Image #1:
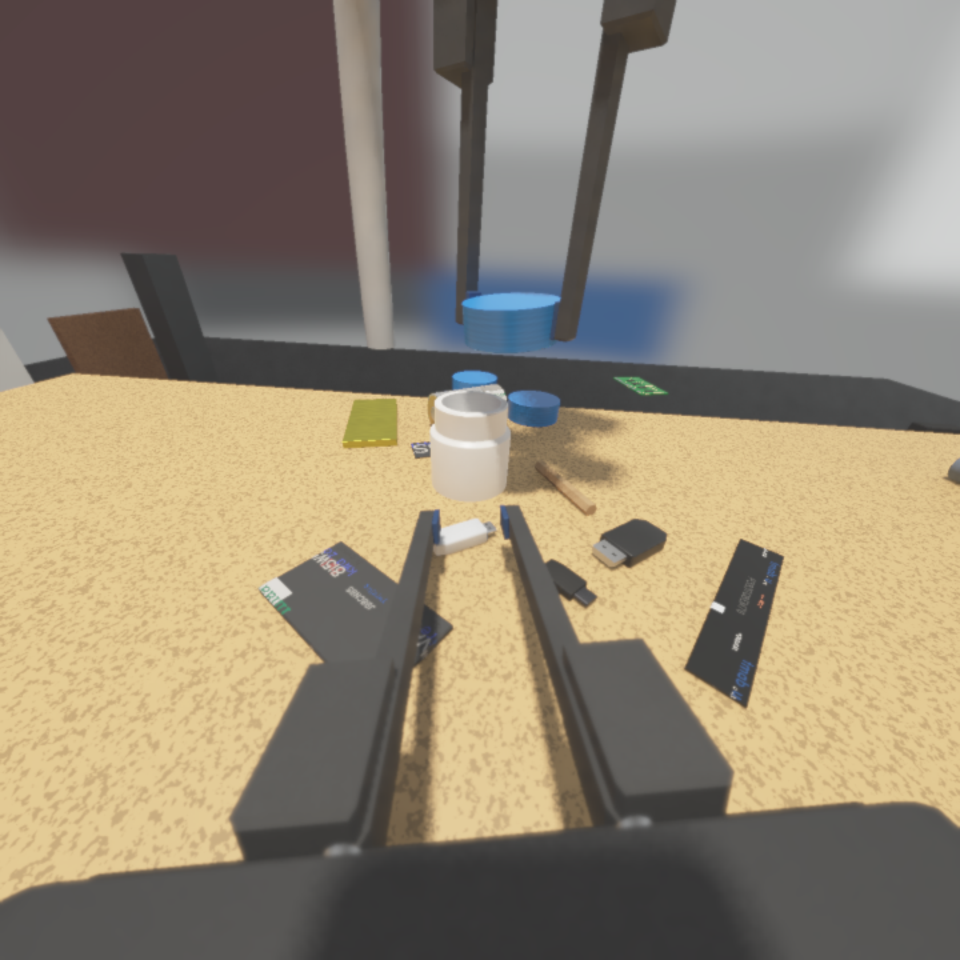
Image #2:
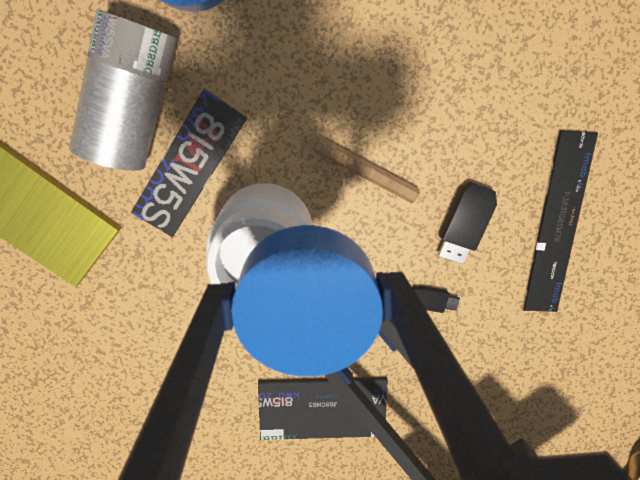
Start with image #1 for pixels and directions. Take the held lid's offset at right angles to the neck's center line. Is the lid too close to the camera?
Yes.
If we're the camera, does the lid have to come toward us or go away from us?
away from us
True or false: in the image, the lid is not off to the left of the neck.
True
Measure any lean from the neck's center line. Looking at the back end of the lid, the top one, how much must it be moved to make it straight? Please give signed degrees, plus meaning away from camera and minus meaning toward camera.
+4°
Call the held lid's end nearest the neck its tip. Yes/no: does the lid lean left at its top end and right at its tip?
yes
